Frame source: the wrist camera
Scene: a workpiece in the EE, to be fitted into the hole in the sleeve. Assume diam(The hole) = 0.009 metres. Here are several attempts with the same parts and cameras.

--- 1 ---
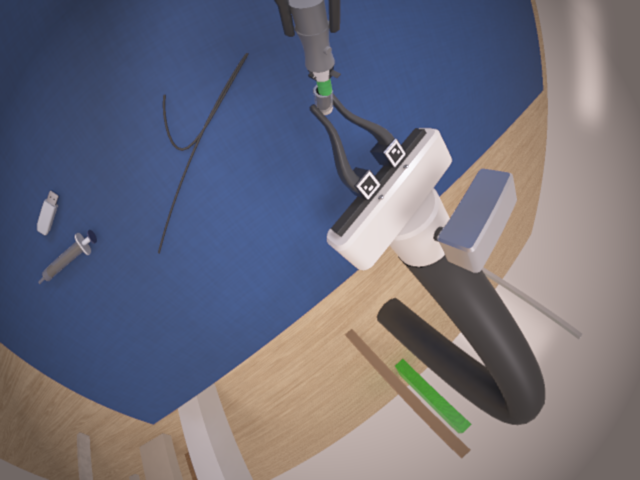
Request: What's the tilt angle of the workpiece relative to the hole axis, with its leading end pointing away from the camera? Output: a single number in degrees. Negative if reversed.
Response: 0
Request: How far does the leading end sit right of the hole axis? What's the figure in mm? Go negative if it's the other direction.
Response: 1.6
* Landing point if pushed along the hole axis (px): (325, 97)

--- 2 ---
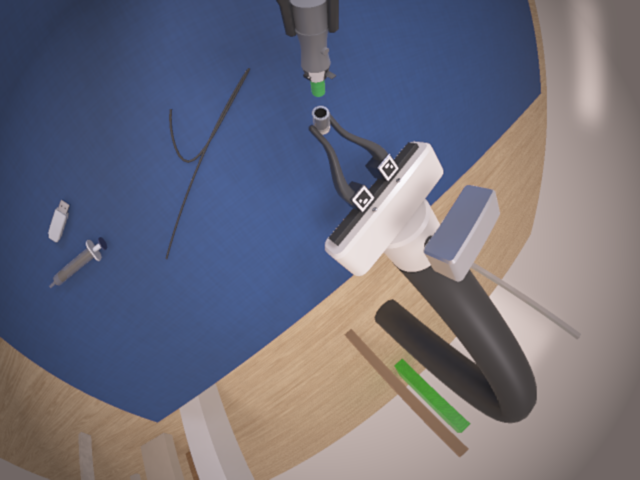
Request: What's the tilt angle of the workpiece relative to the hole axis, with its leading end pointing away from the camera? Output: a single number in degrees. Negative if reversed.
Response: 0
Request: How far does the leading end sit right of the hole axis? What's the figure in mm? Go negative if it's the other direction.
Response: 0.0
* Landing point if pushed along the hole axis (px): (320, 112)

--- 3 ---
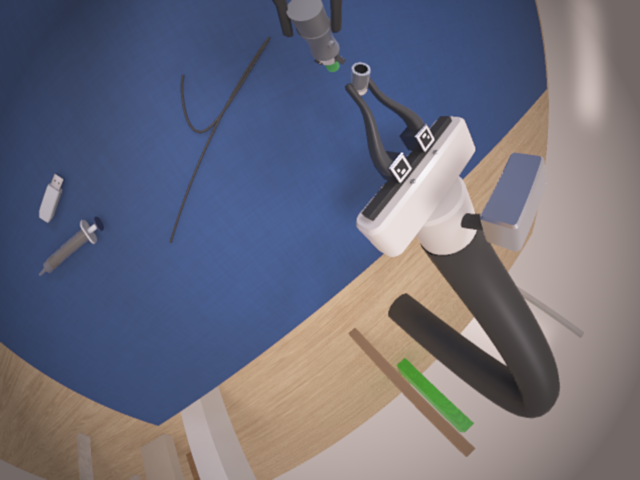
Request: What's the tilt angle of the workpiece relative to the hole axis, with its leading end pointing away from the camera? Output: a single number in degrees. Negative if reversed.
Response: 21
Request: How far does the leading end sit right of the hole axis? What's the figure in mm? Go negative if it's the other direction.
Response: -17.1
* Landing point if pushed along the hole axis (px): (332, 69)

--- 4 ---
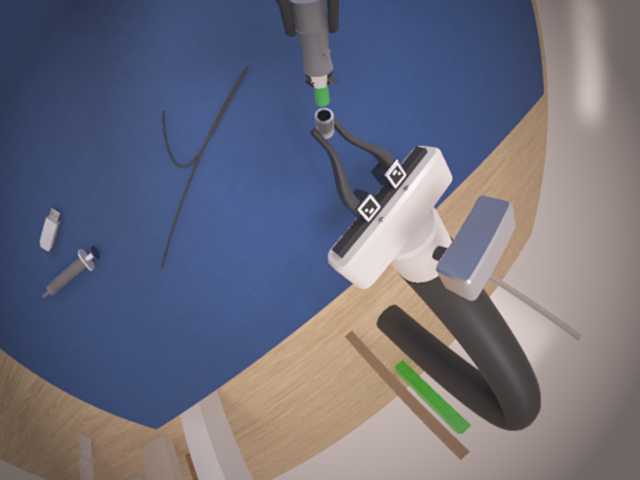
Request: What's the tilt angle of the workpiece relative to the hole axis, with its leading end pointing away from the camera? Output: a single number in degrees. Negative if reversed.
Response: -9
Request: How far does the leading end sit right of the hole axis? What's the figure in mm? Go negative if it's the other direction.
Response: -0.2
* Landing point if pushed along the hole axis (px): (323, 112)

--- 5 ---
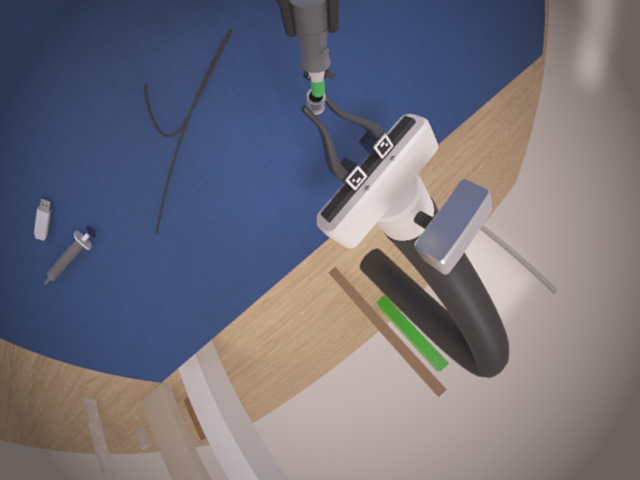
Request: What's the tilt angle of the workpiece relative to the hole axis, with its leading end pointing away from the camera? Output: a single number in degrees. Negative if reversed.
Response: -15
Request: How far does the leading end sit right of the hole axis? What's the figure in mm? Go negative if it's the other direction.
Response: 1.5
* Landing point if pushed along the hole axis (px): (318, 95)

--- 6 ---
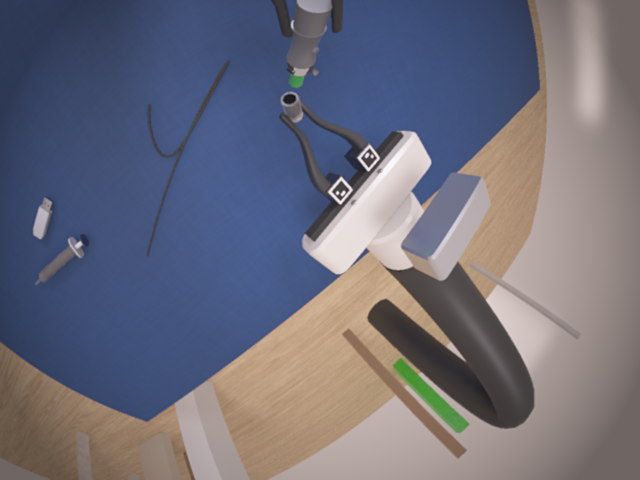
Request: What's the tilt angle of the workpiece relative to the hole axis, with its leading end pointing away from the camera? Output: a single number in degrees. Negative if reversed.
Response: 11
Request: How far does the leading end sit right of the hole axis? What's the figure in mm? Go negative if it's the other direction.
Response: 6.3
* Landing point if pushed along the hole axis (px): (298, 93)

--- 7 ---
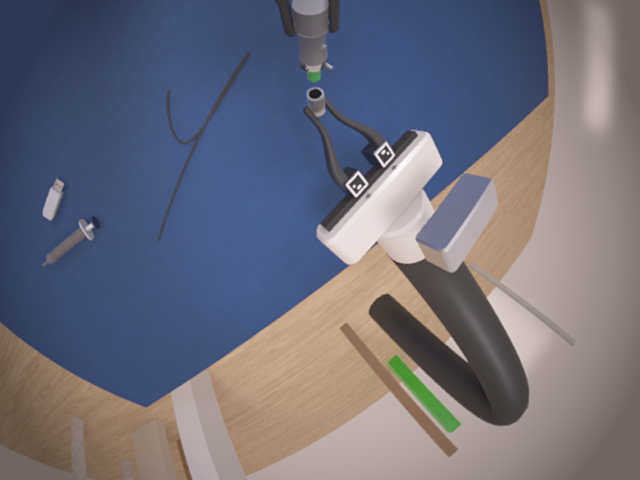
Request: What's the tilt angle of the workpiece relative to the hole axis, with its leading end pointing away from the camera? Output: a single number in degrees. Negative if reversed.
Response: 11
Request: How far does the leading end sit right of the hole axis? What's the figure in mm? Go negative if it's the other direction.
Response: 0.7
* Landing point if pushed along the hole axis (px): (316, 92)

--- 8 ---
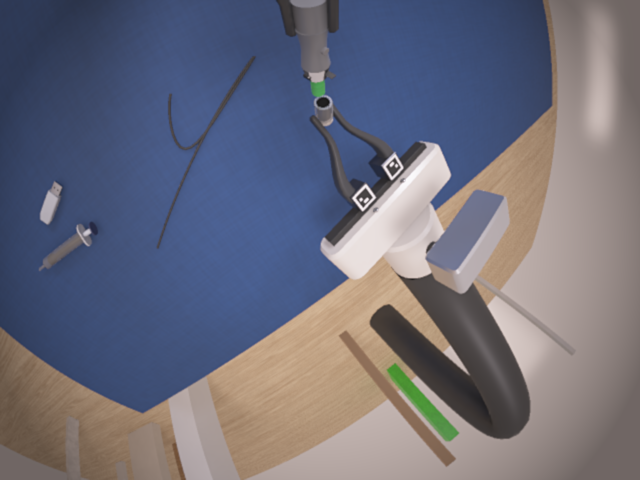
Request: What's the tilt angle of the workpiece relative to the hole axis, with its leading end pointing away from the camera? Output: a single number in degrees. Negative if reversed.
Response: 0
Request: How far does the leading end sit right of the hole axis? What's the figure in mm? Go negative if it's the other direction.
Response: -2.2
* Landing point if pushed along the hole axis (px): (319, 102)
